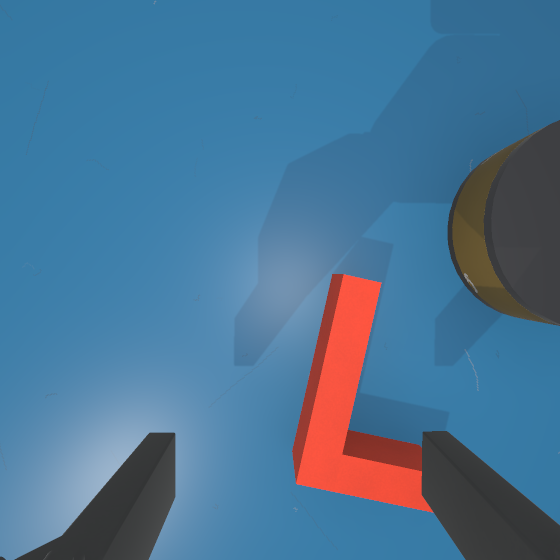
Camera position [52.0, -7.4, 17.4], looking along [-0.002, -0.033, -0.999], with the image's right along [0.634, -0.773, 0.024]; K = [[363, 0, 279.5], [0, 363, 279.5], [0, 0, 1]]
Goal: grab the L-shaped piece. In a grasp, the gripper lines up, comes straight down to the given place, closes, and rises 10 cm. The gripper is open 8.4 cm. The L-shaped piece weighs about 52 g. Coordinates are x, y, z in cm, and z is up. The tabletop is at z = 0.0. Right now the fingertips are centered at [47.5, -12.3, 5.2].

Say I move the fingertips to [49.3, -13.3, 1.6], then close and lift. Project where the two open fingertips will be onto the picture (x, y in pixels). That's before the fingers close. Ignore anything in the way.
[238, 403] and [428, 403]

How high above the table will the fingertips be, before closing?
1.6 cm

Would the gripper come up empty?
No.
